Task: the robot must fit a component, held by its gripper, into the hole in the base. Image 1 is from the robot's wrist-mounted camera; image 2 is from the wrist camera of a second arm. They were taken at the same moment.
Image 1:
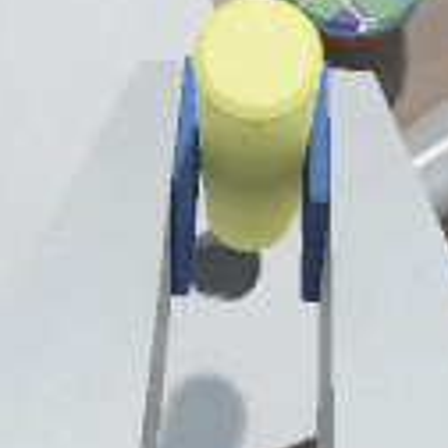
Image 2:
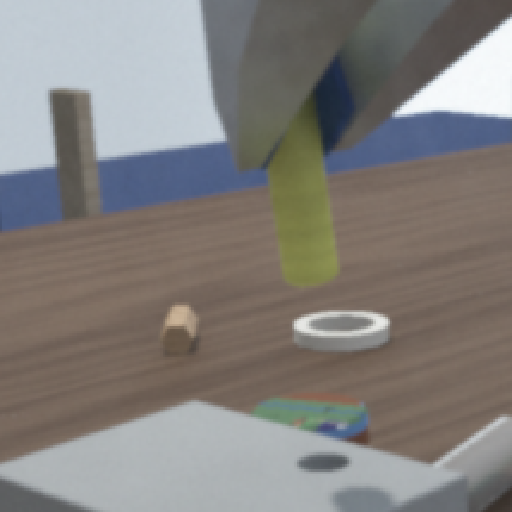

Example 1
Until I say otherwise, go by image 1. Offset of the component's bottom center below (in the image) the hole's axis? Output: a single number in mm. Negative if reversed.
-0.3
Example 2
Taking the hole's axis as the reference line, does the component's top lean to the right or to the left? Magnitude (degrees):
Left, 6.1°
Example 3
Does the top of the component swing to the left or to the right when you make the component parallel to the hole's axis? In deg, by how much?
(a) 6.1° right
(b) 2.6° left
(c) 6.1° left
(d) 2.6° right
a
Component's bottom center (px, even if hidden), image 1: [249, 208]
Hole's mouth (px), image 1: [223, 263]
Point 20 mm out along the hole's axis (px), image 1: [237, 240]
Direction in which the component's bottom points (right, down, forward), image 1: [-0.06, 0.28, 0.96]
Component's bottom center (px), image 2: [311, 279]
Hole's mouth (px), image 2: [323, 462]
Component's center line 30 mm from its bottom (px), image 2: [290, 134]
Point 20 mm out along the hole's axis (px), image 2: [319, 375]
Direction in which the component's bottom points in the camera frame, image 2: [0.12, 0.89, 0.43]
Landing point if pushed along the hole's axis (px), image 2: [320, 462]
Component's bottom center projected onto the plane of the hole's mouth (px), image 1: [219, 262]
